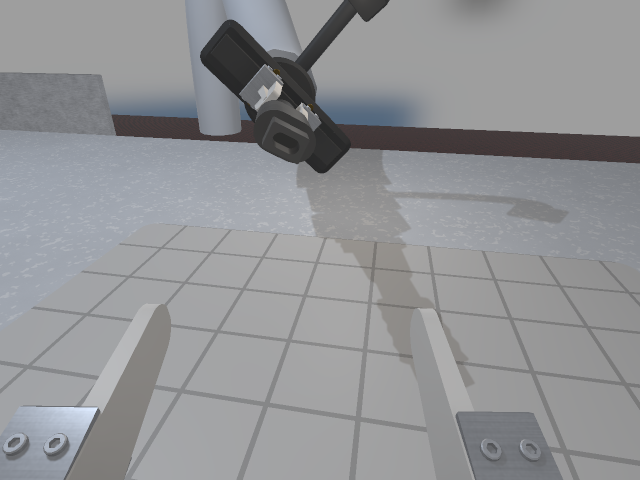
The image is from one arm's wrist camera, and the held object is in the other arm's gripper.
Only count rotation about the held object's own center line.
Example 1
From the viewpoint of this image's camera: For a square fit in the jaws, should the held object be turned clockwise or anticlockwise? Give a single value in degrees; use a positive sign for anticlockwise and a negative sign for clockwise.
-17
